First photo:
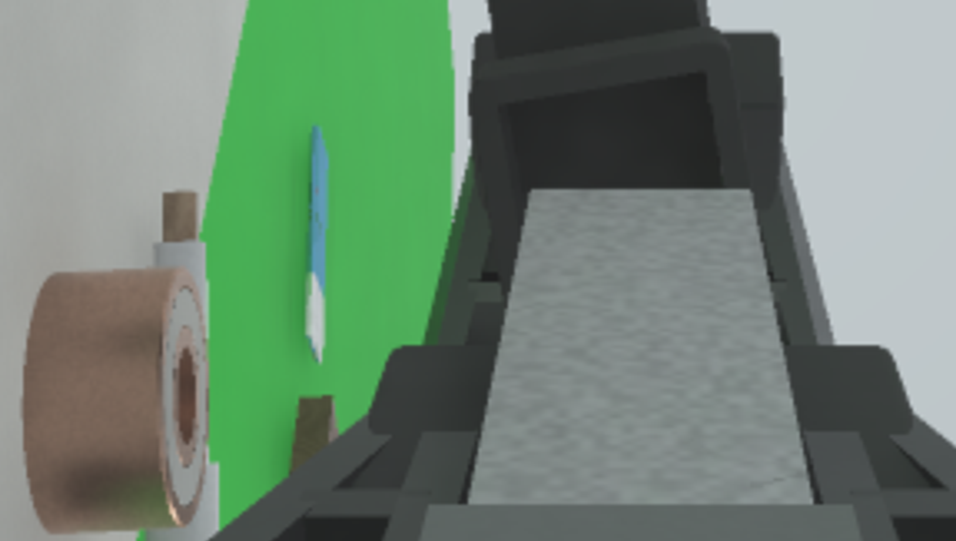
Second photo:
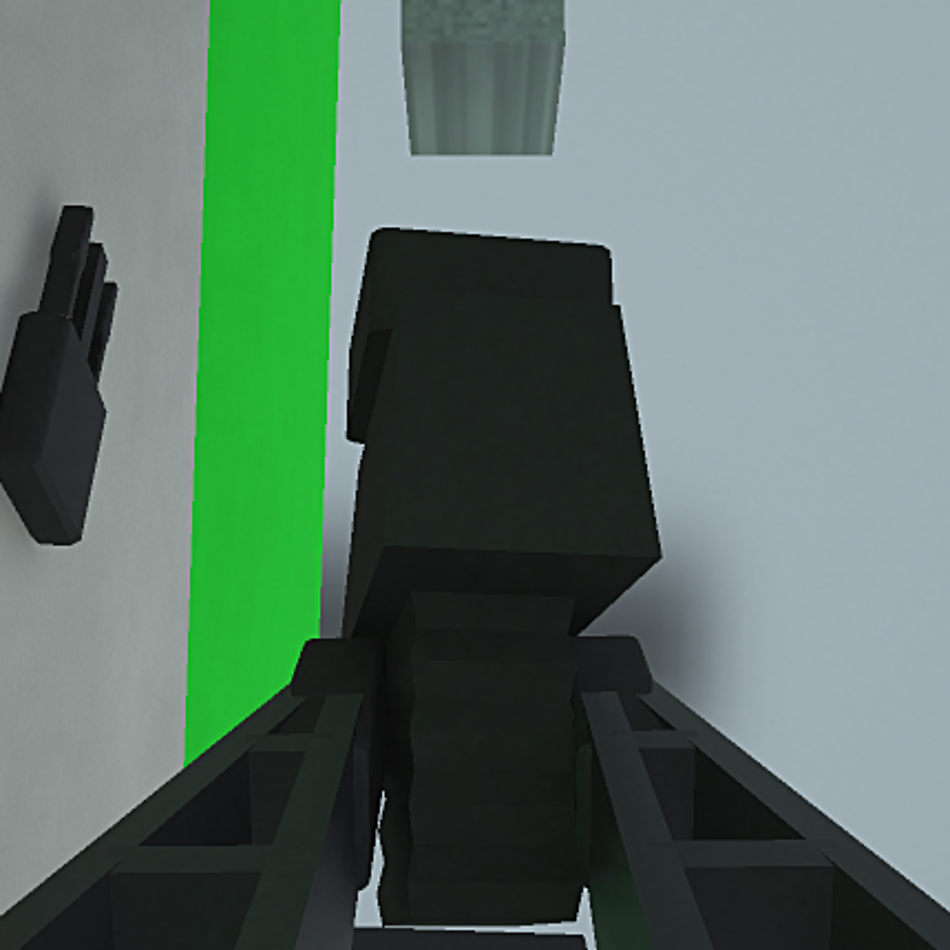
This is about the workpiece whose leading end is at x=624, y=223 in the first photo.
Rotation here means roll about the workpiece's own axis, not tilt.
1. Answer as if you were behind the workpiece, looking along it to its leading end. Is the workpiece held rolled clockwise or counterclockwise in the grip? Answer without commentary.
Clockwise
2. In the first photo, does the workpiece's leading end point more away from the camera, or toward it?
Toward
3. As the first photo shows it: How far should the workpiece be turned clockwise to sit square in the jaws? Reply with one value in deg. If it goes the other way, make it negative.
9
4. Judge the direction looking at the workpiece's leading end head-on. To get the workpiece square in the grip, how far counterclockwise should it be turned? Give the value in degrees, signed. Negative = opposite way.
-9
